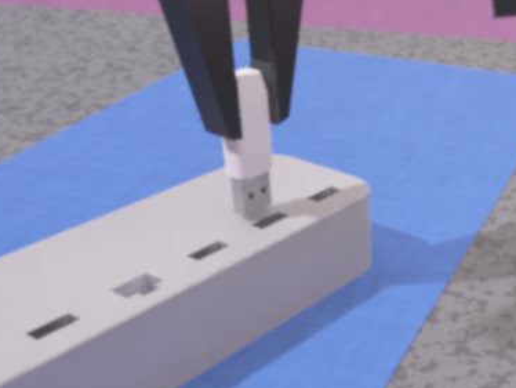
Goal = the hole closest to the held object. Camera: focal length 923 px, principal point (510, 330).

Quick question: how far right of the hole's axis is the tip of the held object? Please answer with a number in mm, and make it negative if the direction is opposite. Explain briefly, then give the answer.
Tip at (253, 208), hole at (270, 220)
Gap along the axis ≈ 2.1 mm
Pushed straight in, it lands at (253, 214)
Its miss has a component of 15.9 px left
Scale that way ≈ 3.34 px/mm
Offset = 15.9 / 3.34 = 4.8 mm
Answer: -4.8

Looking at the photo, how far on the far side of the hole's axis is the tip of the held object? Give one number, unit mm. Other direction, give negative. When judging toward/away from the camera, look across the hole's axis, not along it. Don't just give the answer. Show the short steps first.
Tip at (253, 208), hole at (270, 220)
Gap along the axis ≈ 2.1 mm
Pushed straight in, it lands at (253, 214)
Its miss has a component of 6.7 px farther from the camera
Scale that way ≈ 1.38 px/mm
Offset = 6.7 / 1.38 = 4.9 mm
Answer: 4.9
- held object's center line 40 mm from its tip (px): (241, 80)
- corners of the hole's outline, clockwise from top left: (250, 225), (278, 211), (289, 215), (262, 229)
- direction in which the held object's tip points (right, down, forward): [-0.06, 0.85, 0.53]
